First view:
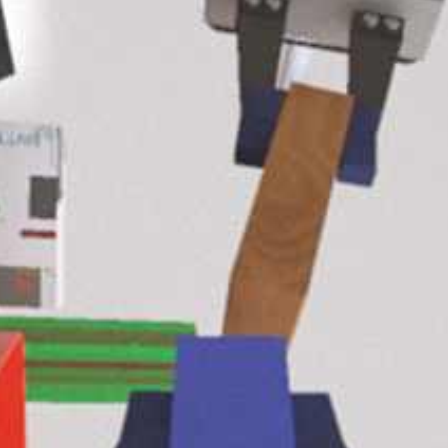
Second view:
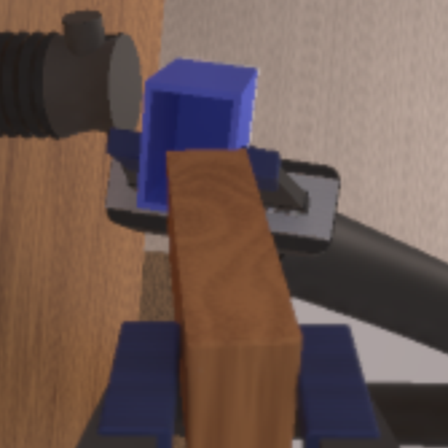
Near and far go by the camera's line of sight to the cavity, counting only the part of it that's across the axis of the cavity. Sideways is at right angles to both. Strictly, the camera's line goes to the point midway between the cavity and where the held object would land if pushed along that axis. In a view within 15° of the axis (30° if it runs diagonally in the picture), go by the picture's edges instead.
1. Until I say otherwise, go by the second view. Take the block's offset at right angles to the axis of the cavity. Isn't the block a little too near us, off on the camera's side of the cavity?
No
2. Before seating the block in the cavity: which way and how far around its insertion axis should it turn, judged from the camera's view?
clockwise 5.0°
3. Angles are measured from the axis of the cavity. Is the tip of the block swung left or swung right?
It's swung left.
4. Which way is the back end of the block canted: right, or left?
It's canted right.
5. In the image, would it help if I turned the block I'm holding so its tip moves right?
Yes
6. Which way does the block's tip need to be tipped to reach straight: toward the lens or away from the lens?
Away from the lens, by 2.7°.
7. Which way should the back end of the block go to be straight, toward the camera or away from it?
Toward the camera, by 2.7°.
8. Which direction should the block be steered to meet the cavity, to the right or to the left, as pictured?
It should be steered to the left.
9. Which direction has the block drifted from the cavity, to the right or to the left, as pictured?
It has drifted to the right.
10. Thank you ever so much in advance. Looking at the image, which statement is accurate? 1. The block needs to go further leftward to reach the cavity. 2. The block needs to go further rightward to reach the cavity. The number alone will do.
1
